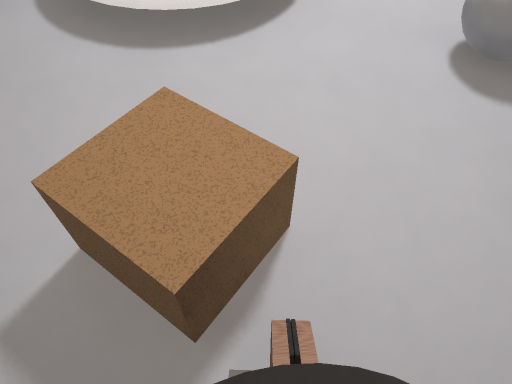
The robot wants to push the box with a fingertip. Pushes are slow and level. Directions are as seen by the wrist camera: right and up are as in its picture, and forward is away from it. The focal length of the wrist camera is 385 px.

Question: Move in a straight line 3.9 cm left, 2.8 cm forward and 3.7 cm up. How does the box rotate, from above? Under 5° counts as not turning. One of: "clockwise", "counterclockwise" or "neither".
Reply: neither

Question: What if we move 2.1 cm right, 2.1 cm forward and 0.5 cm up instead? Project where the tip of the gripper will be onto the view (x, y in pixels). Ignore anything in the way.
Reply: (340, 307)
